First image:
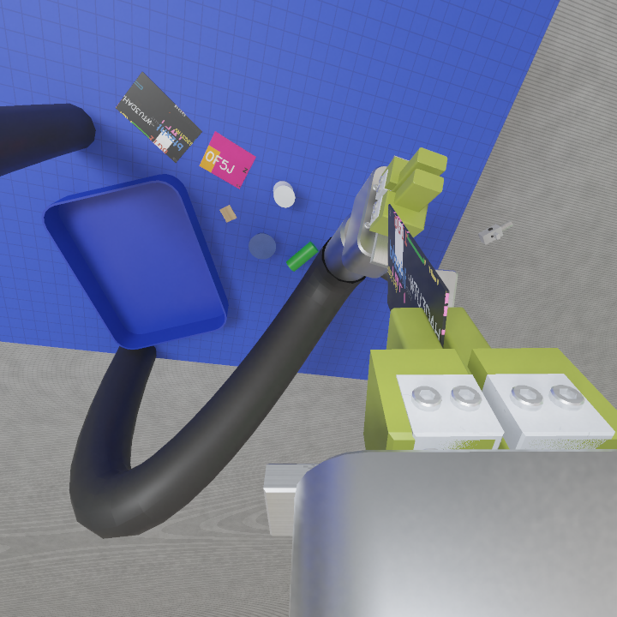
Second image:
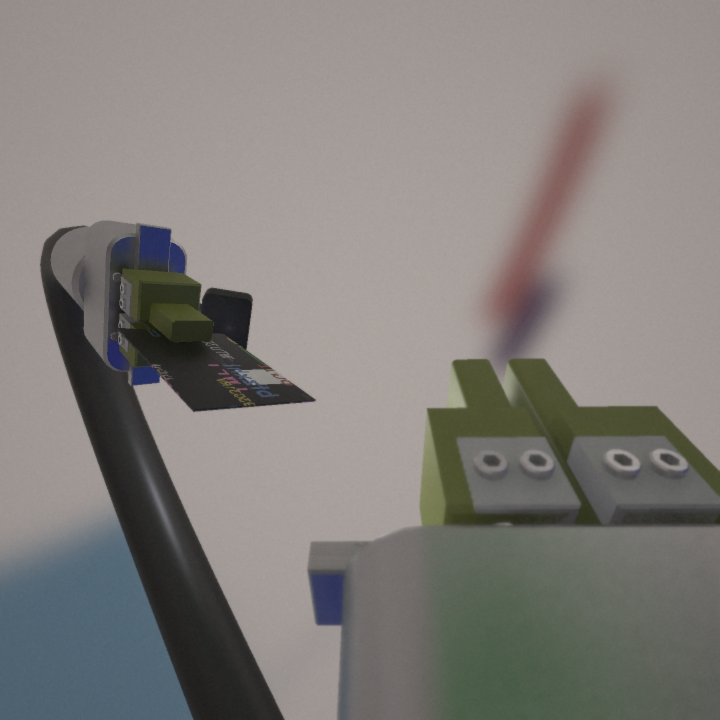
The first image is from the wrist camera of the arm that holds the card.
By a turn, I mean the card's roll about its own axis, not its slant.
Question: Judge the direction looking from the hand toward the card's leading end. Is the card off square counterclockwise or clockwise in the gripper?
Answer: Counterclockwise
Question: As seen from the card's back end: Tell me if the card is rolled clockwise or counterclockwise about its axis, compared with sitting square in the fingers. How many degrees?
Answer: Counterclockwise, 4.7°
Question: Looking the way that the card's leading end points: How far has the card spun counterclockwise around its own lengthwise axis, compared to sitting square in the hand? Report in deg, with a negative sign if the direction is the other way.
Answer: 4.7
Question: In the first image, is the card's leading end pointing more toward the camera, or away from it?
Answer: Away
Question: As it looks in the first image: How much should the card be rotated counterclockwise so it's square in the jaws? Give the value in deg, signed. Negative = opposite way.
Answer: -4.7
